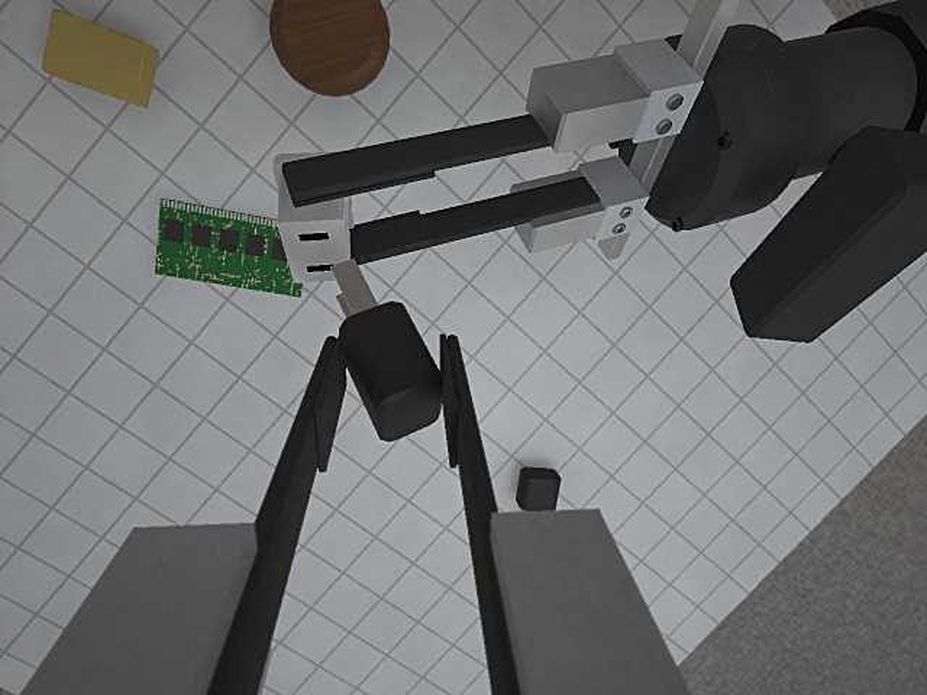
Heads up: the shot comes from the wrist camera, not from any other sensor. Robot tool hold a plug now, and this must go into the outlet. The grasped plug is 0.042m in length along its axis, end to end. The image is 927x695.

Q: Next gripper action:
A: Swing the plug's tail end 19.0° to the left, pivoting on its tip. Move the plug 6.7 mm to the left and 1.5 mm further from the camera. Then push it straight in.
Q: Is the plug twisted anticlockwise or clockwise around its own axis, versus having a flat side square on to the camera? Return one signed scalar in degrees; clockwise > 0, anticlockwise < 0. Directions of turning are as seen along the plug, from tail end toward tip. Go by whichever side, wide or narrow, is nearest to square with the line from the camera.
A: 10.3
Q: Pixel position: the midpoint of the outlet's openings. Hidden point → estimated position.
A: (317, 253)
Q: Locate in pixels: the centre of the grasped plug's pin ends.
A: (344, 278)
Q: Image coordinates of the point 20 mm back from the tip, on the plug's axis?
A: (374, 338)
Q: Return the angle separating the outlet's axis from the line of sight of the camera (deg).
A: 49.0
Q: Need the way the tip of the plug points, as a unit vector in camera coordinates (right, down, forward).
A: [-0.46, -0.79, 0.41]
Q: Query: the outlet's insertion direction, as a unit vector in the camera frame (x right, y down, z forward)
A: [-0.15, -0.85, 0.51]
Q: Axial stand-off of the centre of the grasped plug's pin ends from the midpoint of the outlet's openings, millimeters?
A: 9.9 mm
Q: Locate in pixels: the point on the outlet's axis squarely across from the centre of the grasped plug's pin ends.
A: (318, 282)
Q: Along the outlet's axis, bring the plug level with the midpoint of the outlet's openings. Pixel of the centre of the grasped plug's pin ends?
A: (343, 249)
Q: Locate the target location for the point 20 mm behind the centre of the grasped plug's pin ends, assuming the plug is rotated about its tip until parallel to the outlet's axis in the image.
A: (347, 343)
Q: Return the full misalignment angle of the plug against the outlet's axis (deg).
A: 19.0
